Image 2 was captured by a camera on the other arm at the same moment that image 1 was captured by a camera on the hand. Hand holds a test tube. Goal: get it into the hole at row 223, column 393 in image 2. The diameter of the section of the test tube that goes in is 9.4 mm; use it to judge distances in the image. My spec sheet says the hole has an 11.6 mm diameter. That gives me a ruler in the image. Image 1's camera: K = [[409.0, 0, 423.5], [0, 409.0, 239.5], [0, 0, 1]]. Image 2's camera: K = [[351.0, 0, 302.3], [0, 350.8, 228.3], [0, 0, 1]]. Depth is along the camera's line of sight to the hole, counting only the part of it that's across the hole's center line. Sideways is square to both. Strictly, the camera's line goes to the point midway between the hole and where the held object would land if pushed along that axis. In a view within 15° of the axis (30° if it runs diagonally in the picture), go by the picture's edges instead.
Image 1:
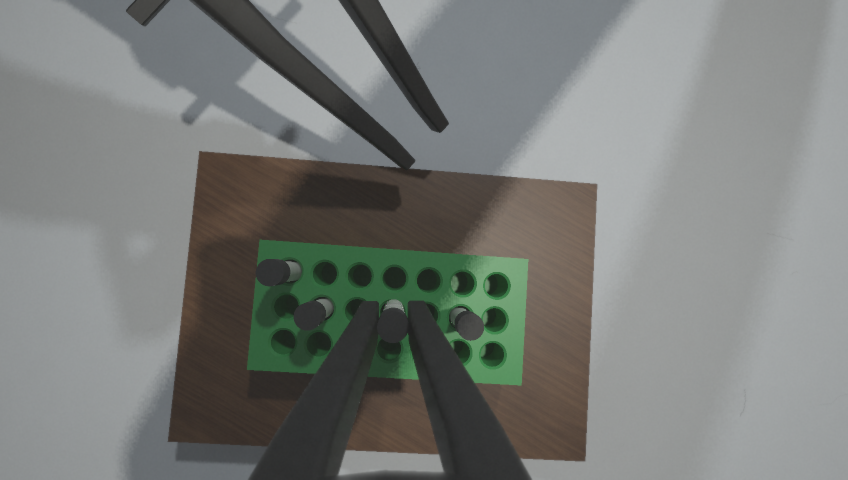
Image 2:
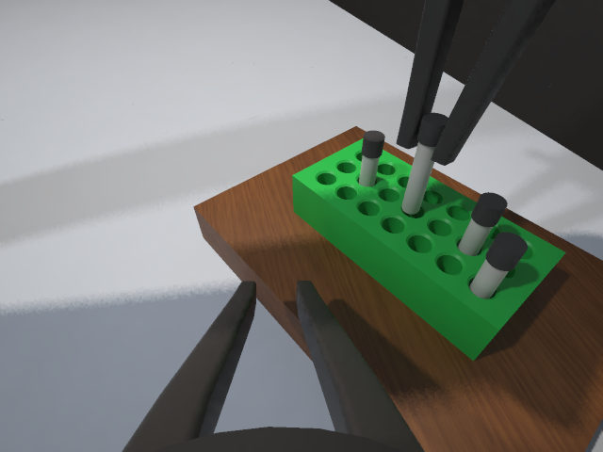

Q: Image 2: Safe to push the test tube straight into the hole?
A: Not yet. Shift the test tube 6 mm left and 13 mm toward the camera. Then slide it straight in.
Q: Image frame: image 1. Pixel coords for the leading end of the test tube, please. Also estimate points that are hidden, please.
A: [393, 308]
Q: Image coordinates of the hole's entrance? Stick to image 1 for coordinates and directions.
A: [394, 278]
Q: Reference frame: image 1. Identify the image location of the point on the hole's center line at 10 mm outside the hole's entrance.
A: [393, 279]
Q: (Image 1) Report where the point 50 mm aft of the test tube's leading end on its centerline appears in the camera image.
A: [393, 326]
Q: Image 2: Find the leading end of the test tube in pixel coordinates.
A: [410, 208]
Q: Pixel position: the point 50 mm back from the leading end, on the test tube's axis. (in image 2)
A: [434, 123]
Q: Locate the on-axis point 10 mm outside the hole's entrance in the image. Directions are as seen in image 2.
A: [397, 209]
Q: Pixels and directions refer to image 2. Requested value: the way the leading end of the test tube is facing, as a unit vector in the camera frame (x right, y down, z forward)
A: [0.00, 0.70, 0.71]
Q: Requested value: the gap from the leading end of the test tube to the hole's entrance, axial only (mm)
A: 1 mm
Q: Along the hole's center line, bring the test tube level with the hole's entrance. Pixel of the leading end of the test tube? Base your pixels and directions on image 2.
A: [409, 210]
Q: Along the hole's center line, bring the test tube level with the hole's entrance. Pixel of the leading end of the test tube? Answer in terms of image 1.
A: [393, 308]
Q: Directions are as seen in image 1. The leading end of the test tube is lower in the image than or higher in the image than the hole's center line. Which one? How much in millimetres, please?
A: lower, 14 mm
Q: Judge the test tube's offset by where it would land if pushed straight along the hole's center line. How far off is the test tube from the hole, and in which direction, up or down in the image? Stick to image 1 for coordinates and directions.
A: 14 mm down
